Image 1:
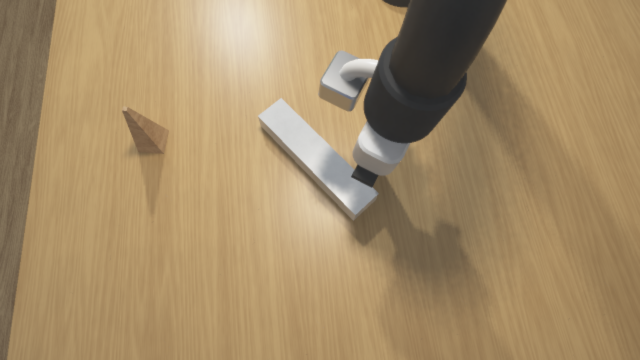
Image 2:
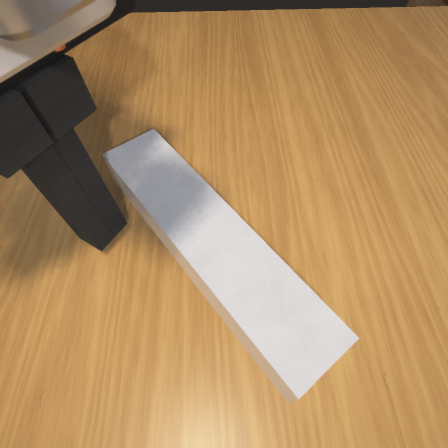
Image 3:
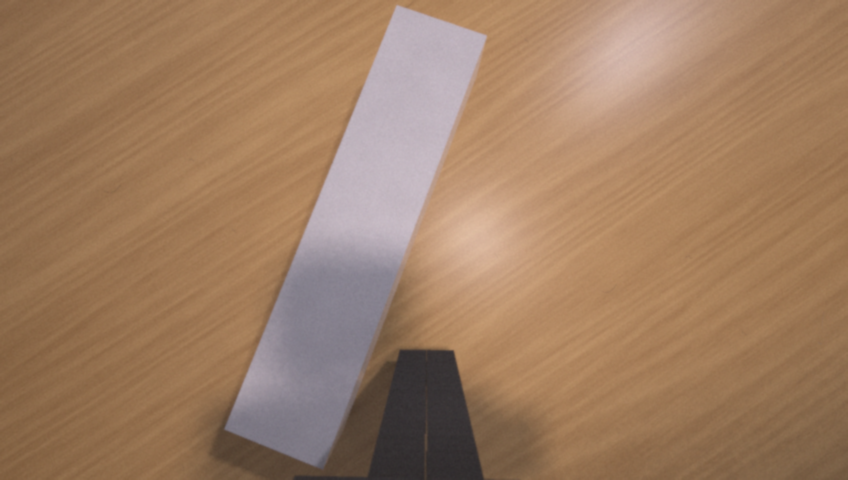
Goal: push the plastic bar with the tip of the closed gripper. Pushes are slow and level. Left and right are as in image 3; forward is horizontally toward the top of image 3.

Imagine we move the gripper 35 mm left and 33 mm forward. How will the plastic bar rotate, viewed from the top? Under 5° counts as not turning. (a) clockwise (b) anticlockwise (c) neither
a
